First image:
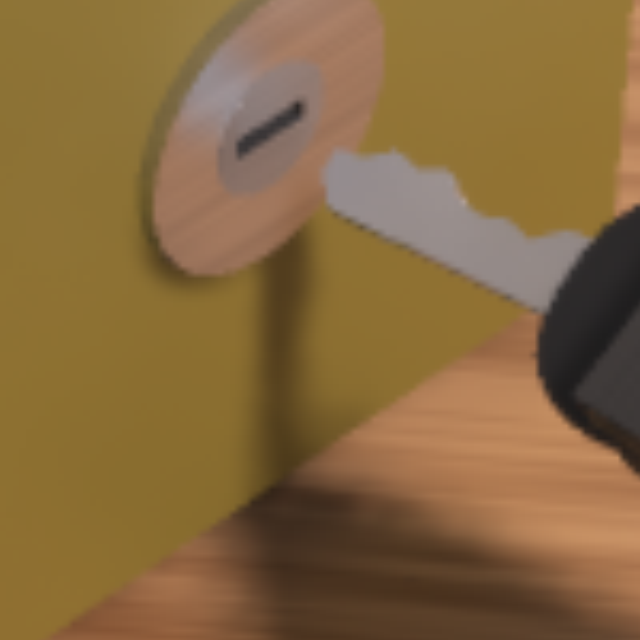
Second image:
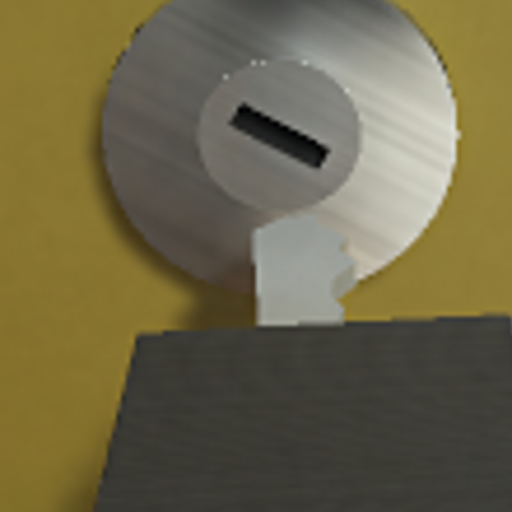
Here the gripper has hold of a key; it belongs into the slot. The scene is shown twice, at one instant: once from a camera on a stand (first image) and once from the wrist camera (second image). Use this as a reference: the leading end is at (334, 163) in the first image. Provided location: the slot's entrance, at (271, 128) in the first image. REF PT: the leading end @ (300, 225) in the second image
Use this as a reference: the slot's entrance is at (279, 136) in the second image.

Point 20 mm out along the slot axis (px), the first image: (426, 226)
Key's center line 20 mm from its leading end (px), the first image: (489, 238)
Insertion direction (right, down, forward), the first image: [-0.71, -0.50, 0.49]
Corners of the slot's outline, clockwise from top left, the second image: (241, 102), (331, 148), (317, 170), (228, 124)
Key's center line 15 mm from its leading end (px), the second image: (310, 290)
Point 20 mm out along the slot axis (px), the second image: (272, 241)
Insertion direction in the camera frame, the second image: [0.00, -0.27, 0.96]
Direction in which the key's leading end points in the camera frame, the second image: [-0.06, -0.15, 0.99]
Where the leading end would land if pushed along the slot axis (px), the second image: (301, 206)
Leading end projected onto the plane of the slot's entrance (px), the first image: (305, 145)
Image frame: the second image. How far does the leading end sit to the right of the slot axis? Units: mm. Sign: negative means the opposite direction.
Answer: 2.2
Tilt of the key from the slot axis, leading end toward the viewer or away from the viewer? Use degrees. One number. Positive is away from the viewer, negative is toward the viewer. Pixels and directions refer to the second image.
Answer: 7.2
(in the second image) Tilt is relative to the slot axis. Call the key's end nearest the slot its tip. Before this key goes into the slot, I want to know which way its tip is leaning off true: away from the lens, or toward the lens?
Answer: Away from the lens
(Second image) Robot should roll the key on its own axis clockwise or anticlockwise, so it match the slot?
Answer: clockwise
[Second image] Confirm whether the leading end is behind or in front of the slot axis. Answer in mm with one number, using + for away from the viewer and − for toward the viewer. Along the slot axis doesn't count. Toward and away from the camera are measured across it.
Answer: 6.6
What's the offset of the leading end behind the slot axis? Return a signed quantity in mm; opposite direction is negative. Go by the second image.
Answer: 6.6
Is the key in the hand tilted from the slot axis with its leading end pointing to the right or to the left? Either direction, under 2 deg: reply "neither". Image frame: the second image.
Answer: Left
